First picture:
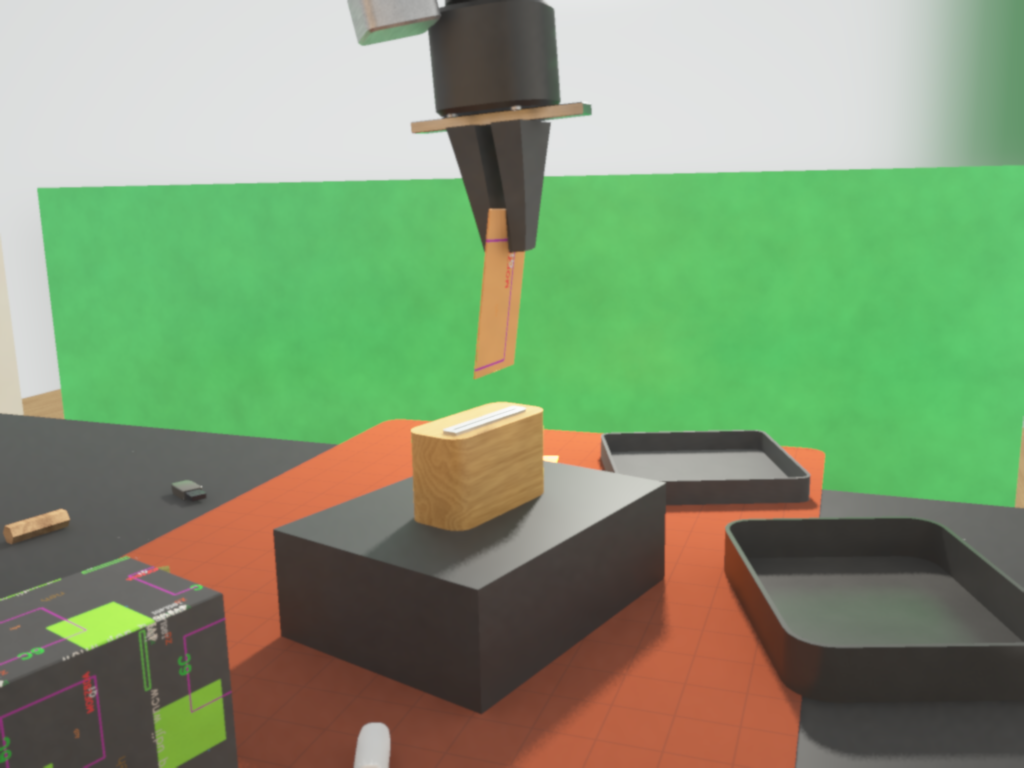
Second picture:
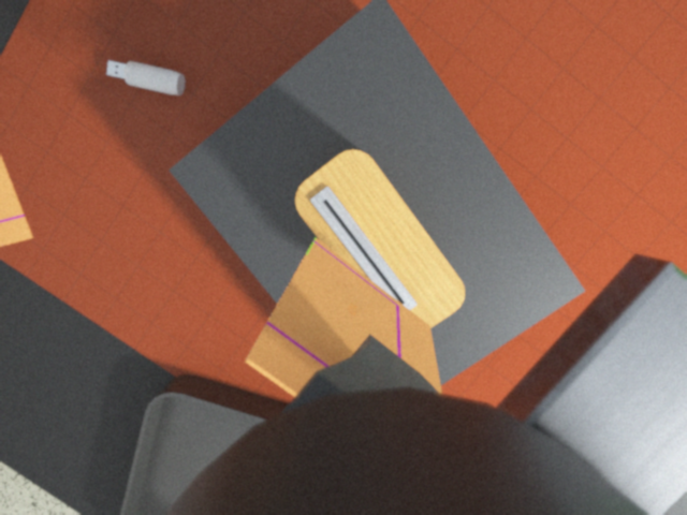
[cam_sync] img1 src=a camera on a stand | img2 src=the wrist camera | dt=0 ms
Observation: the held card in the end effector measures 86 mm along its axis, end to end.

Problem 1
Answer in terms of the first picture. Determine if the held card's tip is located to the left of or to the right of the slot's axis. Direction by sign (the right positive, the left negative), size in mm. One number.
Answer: 5.1

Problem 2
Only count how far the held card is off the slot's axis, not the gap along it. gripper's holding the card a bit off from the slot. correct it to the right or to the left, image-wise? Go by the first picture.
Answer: to the left

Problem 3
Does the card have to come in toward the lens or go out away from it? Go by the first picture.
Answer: in

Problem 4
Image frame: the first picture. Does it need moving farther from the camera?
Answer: No.

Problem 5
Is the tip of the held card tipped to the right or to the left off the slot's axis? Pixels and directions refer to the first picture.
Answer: Left

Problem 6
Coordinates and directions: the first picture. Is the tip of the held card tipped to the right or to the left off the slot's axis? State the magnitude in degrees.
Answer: Left, 7°

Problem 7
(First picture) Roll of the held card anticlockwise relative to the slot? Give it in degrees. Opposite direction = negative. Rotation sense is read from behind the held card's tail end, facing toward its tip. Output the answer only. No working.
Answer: 14

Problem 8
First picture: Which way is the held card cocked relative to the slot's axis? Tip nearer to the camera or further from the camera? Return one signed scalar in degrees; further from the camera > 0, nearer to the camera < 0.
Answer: 1

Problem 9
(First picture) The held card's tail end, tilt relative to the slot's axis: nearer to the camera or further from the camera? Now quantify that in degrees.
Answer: Nearer, 1°
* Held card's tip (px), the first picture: (494, 371)
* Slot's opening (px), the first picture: (486, 418)
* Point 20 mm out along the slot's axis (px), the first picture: (485, 382)
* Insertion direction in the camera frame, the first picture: [0.02, 0.98, 0.21]
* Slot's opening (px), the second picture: (364, 253)
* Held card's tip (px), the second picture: (373, 283)
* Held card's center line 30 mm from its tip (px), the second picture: (369, 317)
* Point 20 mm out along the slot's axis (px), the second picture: (364, 263)
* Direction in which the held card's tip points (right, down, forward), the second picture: [0.08, -0.31, 0.95]
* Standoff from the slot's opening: 24.8 mm
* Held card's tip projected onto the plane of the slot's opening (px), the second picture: (372, 268)
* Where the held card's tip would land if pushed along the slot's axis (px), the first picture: (495, 416)
